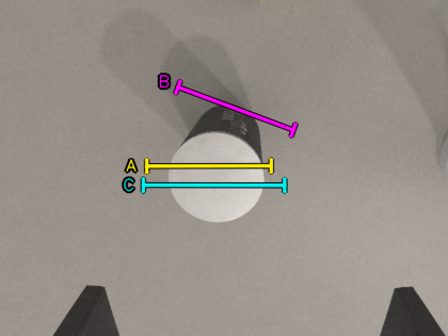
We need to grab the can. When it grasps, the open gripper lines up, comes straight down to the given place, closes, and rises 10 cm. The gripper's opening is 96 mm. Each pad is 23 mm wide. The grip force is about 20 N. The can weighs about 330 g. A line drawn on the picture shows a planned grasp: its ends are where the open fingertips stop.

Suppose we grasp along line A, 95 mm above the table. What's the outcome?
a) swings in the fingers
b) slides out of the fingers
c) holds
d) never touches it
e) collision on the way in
c
